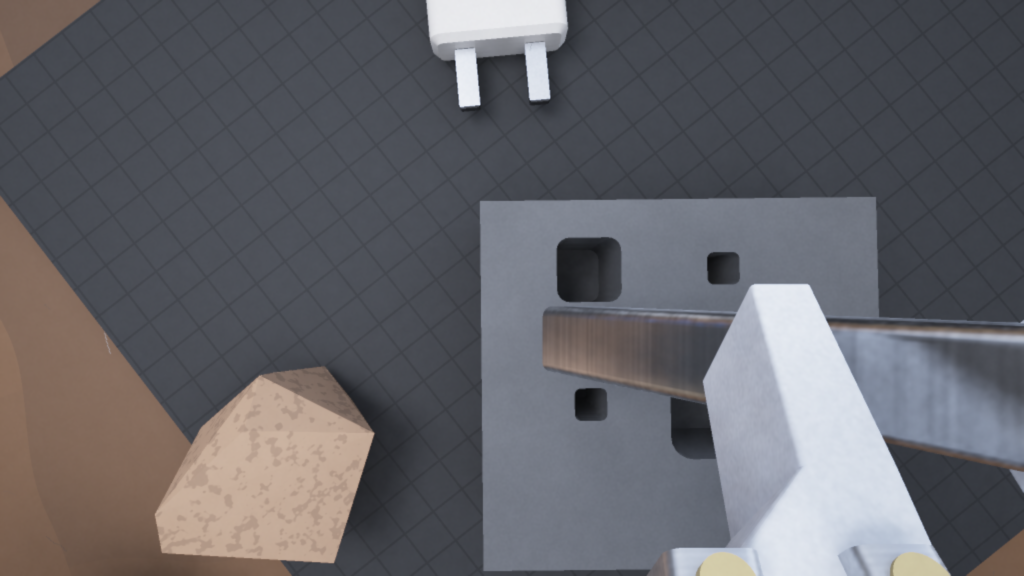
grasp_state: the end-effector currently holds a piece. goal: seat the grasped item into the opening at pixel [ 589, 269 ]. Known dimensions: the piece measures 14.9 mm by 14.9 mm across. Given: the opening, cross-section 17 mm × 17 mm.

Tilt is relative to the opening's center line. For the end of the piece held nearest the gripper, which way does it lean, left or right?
right
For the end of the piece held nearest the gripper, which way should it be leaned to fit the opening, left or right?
left
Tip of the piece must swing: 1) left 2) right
2
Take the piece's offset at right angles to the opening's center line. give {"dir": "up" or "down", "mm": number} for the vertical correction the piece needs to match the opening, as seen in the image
{"dir": "up", "mm": 16.9}
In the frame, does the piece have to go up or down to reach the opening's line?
It has to go up in the frame.
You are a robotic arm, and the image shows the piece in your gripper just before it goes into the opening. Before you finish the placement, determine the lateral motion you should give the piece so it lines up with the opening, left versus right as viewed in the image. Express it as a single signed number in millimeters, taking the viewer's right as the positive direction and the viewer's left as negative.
+7.2 mm
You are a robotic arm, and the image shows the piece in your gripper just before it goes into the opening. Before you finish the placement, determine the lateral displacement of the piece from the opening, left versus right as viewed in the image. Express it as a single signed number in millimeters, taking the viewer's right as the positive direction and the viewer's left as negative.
-7.2 mm
